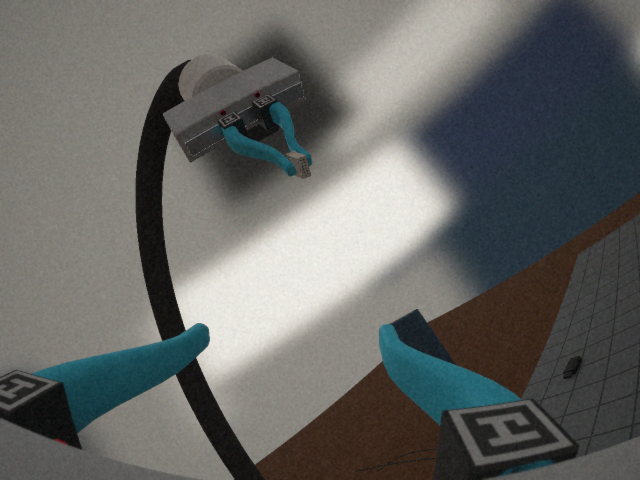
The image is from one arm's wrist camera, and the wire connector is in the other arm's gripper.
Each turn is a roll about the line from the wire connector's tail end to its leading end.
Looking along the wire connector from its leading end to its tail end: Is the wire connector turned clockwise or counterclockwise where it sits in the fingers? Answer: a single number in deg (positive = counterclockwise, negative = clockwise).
-8

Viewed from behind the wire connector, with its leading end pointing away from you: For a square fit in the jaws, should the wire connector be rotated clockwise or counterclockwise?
Clockwise
